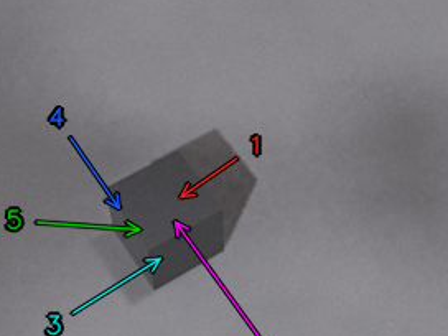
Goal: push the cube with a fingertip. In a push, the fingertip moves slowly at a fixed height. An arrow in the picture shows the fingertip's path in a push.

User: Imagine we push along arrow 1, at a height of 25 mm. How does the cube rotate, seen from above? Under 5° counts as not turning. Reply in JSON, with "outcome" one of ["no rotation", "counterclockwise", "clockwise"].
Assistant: {"outcome": "no rotation"}
